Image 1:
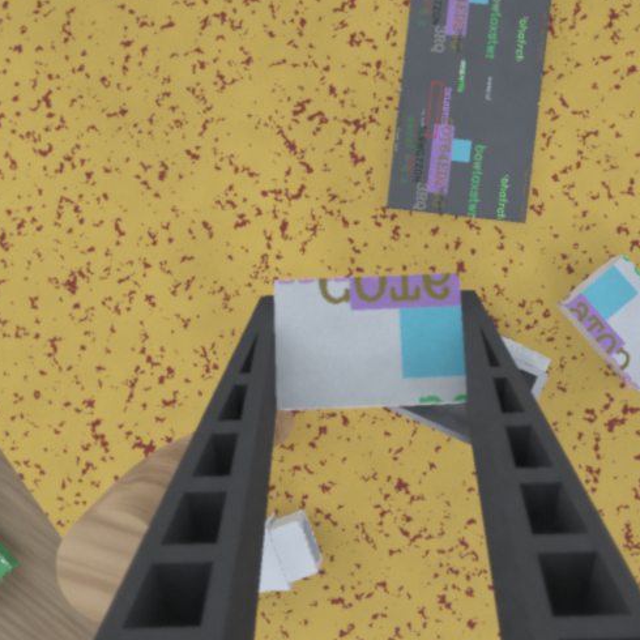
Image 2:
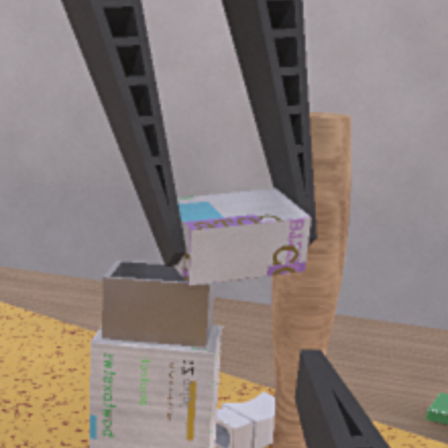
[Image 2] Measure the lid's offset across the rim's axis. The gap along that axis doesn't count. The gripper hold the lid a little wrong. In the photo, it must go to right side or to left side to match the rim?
Left side
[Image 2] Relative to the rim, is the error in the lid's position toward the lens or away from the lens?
Toward the lens
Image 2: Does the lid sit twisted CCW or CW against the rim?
It sits twisted 26.4° CCW.
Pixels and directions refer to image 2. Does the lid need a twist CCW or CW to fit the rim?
It needs a 26.4° twist CW.
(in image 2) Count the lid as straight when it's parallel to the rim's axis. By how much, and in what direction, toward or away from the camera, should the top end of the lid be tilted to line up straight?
10.1° away from the camera
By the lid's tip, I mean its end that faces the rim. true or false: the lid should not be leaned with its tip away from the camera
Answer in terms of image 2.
true
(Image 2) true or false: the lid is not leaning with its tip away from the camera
false
